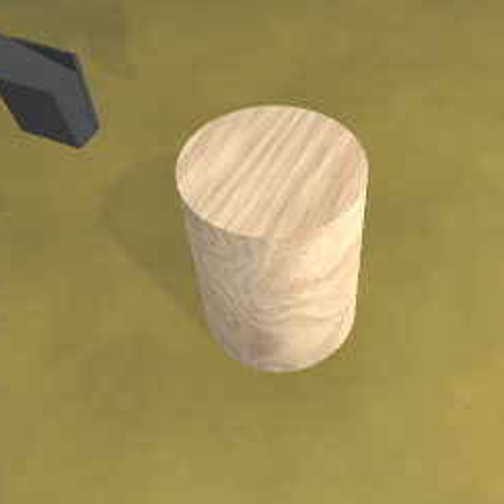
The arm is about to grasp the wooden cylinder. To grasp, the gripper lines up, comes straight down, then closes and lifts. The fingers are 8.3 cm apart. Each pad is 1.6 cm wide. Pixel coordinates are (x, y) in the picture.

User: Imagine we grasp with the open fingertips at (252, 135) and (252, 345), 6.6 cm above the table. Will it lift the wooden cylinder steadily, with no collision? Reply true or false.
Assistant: false
